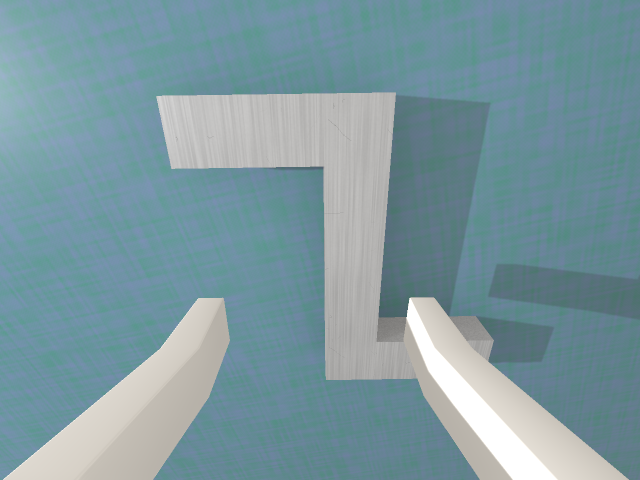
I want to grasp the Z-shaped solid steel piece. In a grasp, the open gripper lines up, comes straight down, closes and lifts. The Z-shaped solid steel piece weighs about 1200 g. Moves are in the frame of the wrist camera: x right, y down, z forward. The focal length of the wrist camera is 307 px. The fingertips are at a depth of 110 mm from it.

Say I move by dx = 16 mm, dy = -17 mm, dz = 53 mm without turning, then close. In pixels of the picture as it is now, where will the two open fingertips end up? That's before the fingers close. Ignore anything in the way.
[287, 262] and [408, 262]

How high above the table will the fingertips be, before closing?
5 mm

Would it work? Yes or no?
Yes
